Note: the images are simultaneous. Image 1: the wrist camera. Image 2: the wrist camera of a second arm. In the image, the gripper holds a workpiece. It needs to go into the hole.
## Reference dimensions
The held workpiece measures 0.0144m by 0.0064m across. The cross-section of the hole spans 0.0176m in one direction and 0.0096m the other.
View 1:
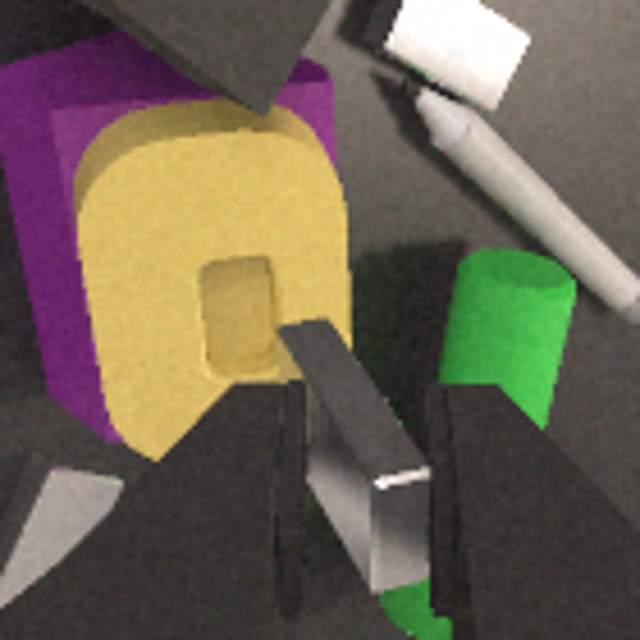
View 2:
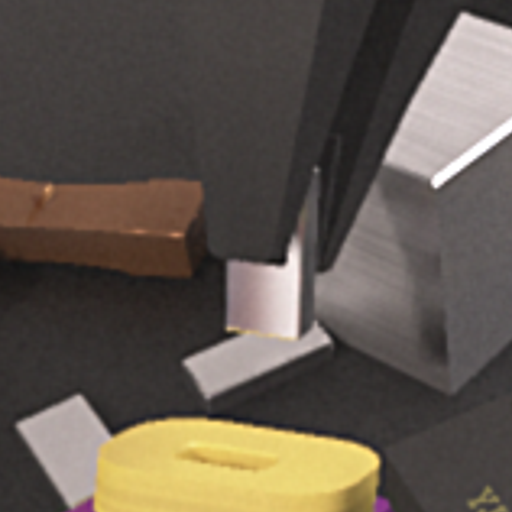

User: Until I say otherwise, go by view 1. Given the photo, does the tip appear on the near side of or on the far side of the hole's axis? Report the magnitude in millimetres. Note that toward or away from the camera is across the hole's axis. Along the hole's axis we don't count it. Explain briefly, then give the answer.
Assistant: View 1: tip at (302, 373), hole at (240, 321)
View 2: tip at (269, 330), hole at (226, 456)
Let g be the gap along the axis, d the offset away from view 1's camera, and s the offset to the right in view 1
s ≈ 5.2 mm
In view 1 it looks 7.4 mm out along the axis: 0.54 g + 0.84 d - 0.02 s = 7.4
In view 2 it looks 21.3 mm out along the axis: 0.95 g + 0.07 d - 0.29 s = 21.3
Solving: g = 24.5 mm, d = -6.8 mm
Final answer: 6.8 mm to the near side

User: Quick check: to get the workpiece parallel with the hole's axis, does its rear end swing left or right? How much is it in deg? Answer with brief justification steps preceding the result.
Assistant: Tip at (302, 373)
20 mm back along its center line: (366, 476)
If it were straight, that would be at (338, 481)
The difference has a component of 28.8 px right
At about 9.84 px/mm, that's 28.8 / 9.84 = 2.9 mm
Its rear end leans asin(2.9 / 20) = 8° that way, so its tip points left
Final answer: 8° left

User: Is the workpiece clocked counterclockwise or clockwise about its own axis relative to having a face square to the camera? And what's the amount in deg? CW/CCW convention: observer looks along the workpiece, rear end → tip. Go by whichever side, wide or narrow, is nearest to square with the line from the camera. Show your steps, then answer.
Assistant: Across its tip, its midline runs from (280, 377) to (324, 369)
Square to the camera, that would run from (282, 385) to (322, 361)
So it's rolled about 25° clockwise
Final answer: 25° clockwise

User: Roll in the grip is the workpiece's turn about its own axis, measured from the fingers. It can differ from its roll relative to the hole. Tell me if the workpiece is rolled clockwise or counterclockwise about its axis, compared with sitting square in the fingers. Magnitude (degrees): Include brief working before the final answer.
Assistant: Across its tip, its midline runs from (280, 377) to (324, 369)
Square in the fingers, that would run from (280, 378) to (324, 368)
So it's rolled about 1° clockwise
Final answer: 1° clockwise
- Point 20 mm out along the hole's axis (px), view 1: (266, 410)
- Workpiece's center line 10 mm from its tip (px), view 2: (271, 275)
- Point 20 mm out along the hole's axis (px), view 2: (237, 344)
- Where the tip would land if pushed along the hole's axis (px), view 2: (256, 468)
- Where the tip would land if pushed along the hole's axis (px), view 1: (267, 266)

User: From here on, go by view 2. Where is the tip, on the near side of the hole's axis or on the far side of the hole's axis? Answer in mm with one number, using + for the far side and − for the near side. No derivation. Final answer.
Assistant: -6.6

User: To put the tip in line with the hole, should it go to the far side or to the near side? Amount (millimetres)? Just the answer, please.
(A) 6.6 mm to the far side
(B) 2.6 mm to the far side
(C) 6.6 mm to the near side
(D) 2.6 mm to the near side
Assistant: A
